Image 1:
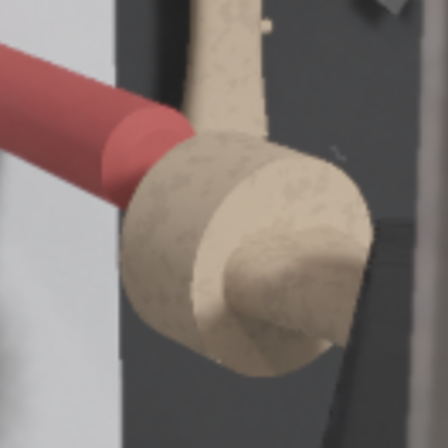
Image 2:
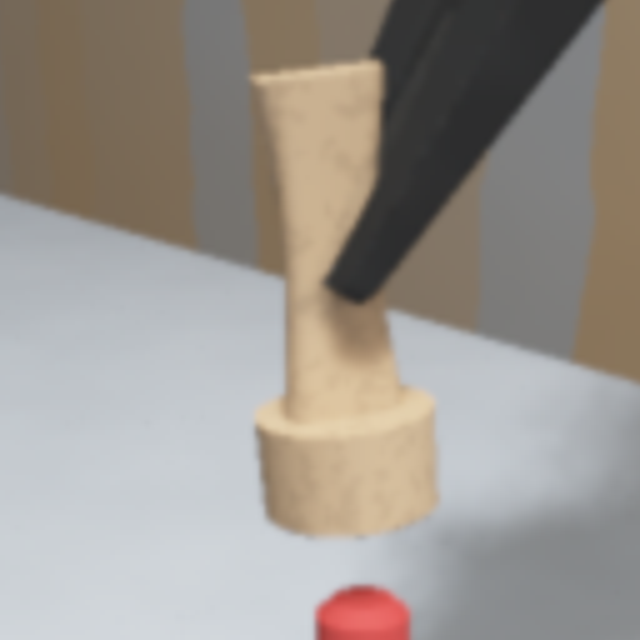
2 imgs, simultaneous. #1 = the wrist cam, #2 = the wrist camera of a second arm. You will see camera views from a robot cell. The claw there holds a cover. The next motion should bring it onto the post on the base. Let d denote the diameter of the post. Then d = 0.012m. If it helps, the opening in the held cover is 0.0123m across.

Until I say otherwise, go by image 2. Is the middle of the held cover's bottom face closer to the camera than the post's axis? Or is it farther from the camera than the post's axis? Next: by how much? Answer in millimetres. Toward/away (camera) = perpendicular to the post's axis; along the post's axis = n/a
4.7 mm farther
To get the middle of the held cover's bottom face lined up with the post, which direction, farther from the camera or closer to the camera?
closer
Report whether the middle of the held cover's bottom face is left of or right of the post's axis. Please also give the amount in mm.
1.3 mm left
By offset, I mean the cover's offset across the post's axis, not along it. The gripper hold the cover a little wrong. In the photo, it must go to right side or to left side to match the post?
Right side
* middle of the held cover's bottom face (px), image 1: (208, 235)
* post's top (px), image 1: (160, 165)
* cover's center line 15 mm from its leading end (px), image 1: (300, 275)
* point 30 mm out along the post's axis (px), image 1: (323, 239)
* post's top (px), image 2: (362, 597)
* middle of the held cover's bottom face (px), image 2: (351, 506)
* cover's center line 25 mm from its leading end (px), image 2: (335, 305)
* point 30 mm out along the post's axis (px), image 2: (362, 360)
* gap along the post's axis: 10.4 mm
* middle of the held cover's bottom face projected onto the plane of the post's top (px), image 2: (351, 583)
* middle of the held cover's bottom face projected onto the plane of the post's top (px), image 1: (156, 210)
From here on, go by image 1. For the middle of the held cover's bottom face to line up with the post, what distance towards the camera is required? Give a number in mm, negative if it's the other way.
2.0
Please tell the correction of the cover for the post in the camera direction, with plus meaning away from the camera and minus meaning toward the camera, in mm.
-2.0 mm
